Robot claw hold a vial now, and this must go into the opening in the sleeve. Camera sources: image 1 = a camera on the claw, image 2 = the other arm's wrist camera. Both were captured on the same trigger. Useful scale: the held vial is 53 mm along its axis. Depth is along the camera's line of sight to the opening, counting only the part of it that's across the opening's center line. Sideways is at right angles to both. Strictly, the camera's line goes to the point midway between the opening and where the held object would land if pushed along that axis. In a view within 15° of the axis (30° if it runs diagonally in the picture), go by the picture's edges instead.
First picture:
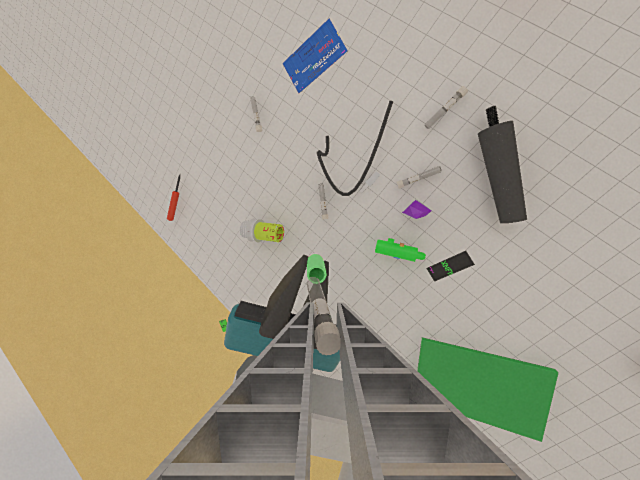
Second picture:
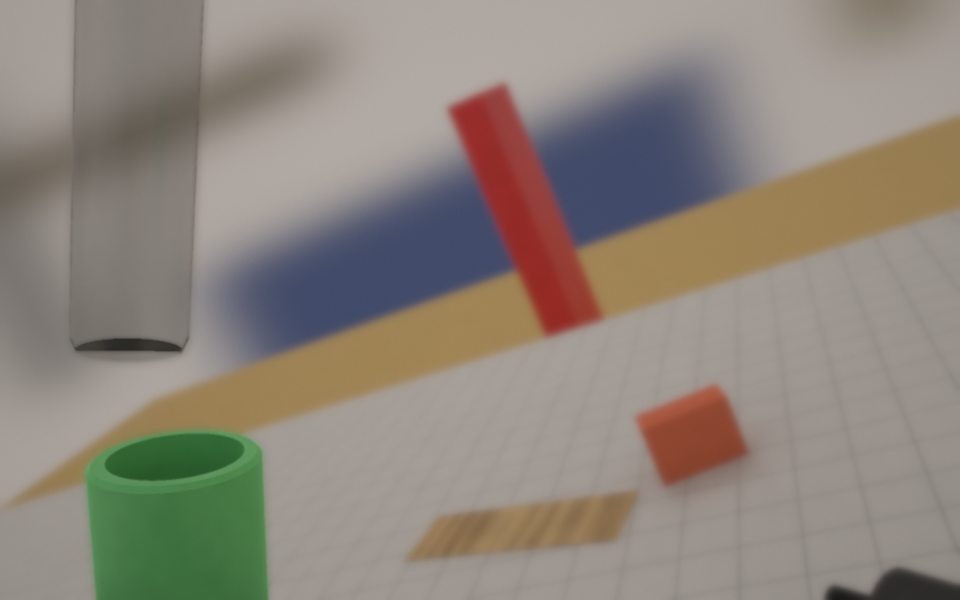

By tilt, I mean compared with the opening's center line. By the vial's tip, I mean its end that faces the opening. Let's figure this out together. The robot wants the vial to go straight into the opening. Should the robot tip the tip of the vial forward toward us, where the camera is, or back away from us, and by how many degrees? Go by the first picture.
Back away from us, 1.8 degrees.
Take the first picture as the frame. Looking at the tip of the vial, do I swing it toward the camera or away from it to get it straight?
Away
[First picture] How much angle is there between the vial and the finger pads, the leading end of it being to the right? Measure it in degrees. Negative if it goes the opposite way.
-8.2
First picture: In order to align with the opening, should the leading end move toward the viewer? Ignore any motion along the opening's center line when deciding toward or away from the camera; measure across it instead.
yes
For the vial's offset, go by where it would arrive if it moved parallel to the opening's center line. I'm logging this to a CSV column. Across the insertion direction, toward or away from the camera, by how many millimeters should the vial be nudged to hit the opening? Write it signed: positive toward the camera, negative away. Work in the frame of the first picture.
0.9
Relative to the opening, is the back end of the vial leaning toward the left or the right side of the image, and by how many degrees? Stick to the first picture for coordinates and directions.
Toward the right side, 5.3 degrees
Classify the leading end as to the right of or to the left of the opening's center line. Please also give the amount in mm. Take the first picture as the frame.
2.7 mm left
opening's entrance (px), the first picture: [316, 275]
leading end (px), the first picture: [312, 282]
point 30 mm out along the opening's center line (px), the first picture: [319, 297]
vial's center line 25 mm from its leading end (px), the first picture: [318, 304]
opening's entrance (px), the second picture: [176, 455]
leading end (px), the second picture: [130, 349]
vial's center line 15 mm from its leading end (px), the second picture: [136, 140]
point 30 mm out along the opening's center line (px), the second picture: [150, 48]
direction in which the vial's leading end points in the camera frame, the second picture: [-0.10, 0.98, 0.17]
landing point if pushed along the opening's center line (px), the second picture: [138, 464]
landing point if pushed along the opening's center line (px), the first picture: [312, 276]
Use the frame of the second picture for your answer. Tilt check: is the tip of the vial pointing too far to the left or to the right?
left
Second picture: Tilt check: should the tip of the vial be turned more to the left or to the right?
right
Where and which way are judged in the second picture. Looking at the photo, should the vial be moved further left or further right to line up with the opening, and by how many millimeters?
Further right, 2.7 mm
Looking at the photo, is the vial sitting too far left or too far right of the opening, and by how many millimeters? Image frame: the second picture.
Too far left, 2.7 mm
